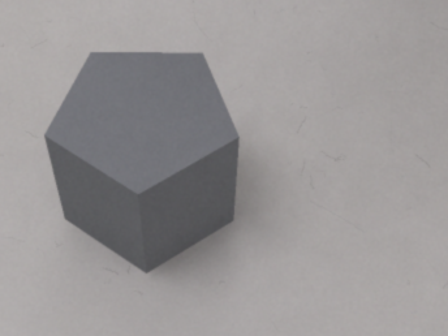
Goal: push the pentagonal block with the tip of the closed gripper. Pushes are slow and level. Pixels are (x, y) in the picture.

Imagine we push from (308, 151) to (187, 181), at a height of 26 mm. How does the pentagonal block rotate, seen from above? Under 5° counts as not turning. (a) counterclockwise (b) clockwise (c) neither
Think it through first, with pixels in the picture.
In the picture, it goes mostly left.
The center of mass is at (147, 157). Projected to the push's height, it's at (146, 148).
The push's line passes below the center of mass.
Pushing left, below the center of mass, turns it clockwise.
Answer: b
